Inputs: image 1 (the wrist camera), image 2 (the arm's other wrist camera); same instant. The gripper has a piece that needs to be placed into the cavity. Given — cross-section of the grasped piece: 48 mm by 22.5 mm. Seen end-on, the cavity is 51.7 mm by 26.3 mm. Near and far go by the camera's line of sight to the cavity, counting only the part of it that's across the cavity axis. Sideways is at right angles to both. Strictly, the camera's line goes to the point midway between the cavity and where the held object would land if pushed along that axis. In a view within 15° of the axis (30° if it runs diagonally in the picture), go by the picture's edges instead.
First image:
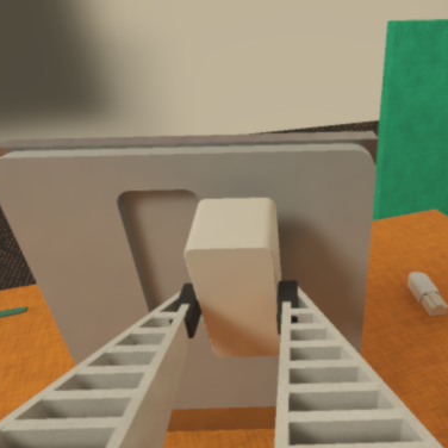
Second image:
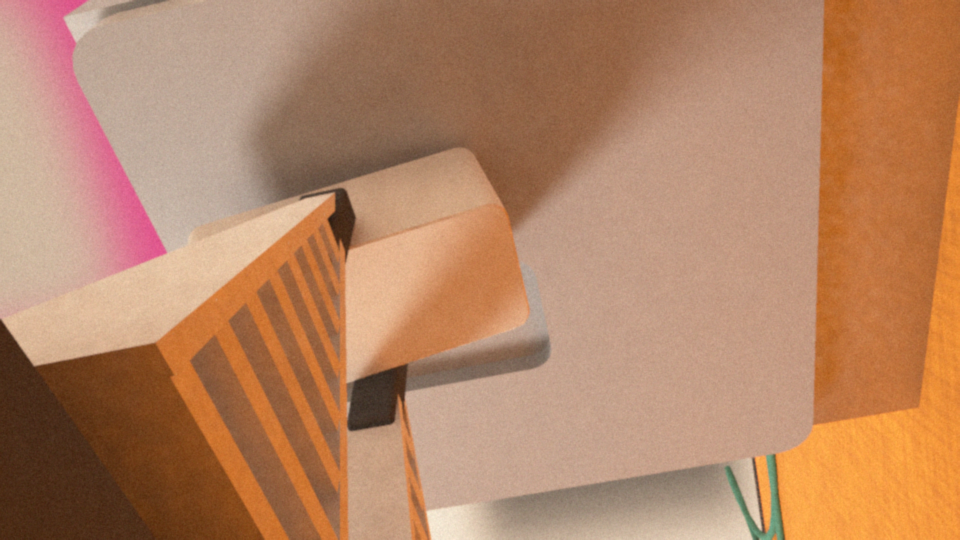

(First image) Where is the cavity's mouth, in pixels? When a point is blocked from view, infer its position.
(173, 262)

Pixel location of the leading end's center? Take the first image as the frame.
(245, 260)

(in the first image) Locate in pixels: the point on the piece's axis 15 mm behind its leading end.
(241, 293)

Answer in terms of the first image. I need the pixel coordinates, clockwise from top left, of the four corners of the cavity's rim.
(113, 191), (199, 189), (221, 320), (151, 322)

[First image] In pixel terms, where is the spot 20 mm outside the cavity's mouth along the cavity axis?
(156, 296)

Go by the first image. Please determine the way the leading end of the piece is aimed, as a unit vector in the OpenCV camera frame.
[-0.02, -0.71, 0.70]

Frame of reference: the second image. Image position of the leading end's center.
(350, 243)

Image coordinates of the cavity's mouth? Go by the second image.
(410, 337)

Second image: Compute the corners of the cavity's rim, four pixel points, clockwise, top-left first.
(257, 309), (531, 255), (555, 364), (304, 410)

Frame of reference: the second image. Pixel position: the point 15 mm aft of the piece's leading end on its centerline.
(358, 290)

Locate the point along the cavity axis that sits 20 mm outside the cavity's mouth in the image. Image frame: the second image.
(404, 411)

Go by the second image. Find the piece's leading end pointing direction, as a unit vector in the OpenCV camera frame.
[-0.23, -0.51, 0.83]

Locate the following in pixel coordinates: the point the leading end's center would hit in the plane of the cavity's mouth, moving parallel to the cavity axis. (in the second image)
(353, 228)

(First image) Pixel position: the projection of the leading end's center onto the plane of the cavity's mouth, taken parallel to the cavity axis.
(247, 252)

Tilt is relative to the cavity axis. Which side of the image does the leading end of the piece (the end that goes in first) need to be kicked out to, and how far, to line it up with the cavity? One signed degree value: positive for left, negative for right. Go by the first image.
-5°

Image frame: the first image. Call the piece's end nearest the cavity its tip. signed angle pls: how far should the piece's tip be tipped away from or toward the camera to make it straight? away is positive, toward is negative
+11°

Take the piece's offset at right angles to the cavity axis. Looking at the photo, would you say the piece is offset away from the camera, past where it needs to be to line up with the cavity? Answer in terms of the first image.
No

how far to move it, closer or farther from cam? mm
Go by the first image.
farther, 13.7 mm

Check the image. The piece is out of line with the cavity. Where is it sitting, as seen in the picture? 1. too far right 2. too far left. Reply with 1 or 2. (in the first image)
1

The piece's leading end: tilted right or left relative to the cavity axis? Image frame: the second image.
left
